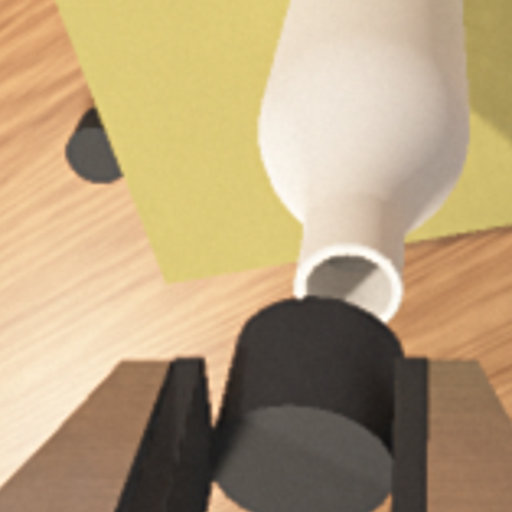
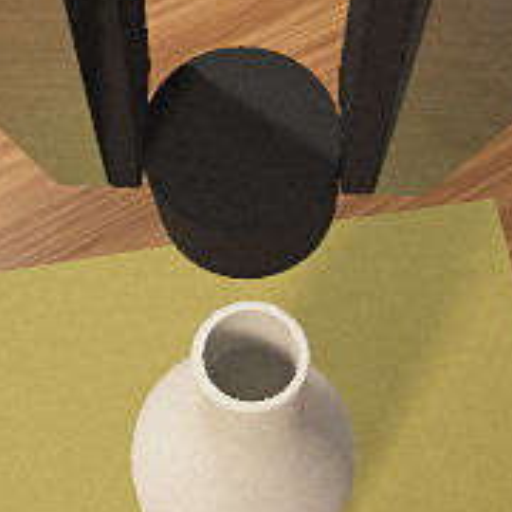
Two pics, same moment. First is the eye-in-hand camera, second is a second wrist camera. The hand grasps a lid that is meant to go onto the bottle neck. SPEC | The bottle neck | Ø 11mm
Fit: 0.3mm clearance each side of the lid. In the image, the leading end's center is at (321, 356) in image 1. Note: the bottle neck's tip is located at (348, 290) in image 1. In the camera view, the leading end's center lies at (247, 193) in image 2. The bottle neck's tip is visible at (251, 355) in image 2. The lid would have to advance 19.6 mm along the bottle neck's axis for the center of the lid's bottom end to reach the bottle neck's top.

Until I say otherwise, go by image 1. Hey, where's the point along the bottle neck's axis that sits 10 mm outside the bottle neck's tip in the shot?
(342, 351)

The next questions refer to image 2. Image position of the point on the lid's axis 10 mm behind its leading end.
(241, 148)

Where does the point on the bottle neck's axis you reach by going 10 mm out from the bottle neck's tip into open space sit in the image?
(254, 316)

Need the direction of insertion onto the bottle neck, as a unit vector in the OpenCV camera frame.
[0.04, 0.35, 0.94]

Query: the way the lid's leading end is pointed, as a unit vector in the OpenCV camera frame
[0.10, 0.22, 0.97]

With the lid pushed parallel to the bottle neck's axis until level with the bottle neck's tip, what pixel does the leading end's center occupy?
(243, 287)

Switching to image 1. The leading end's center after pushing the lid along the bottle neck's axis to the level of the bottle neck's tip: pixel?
(336, 234)

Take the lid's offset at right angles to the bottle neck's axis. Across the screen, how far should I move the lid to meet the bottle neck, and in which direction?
1.8 mm to the right

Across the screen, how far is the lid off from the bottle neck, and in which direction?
1.8 mm to the left

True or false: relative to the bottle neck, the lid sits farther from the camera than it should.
False

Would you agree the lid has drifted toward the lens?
Yes

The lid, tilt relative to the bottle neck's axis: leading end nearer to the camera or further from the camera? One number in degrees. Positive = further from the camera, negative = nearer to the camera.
-8

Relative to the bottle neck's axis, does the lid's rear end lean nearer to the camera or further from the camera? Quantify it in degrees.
8 degrees further

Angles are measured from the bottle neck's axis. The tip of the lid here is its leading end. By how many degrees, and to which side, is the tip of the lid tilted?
2° to the right

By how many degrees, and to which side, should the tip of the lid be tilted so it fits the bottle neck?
2° to the left

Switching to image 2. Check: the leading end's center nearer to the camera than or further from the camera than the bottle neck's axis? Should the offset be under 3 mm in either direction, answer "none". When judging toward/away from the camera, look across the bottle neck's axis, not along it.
further

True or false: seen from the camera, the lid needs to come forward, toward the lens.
True
